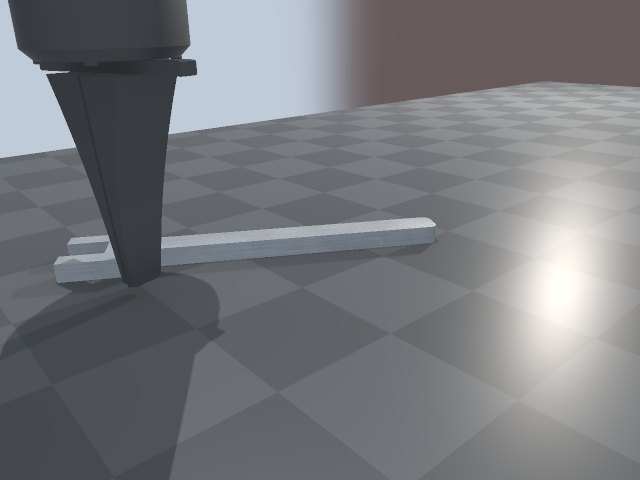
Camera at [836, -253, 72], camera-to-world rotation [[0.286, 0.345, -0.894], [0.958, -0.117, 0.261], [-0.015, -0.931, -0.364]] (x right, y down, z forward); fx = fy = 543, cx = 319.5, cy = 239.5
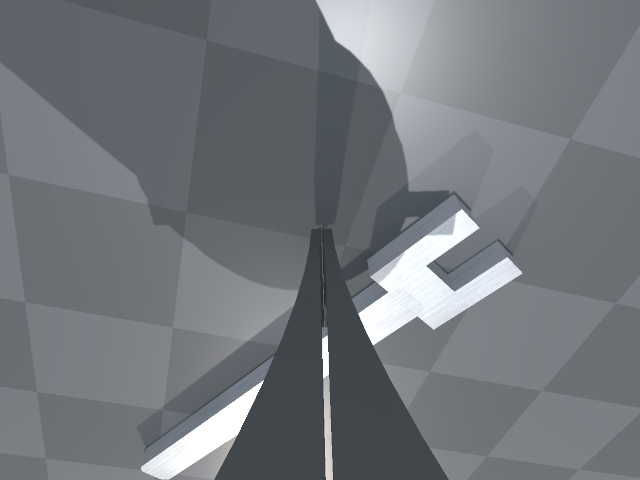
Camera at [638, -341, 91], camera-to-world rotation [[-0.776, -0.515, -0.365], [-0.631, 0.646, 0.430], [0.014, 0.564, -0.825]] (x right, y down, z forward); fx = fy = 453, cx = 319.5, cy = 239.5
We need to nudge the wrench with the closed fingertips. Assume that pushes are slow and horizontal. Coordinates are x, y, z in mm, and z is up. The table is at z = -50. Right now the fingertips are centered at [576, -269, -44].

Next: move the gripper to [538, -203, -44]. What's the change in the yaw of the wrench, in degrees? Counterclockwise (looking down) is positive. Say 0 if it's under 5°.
0

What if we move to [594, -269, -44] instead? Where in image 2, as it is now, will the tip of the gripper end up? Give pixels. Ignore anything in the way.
[281, 220]

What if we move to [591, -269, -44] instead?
[288, 224]
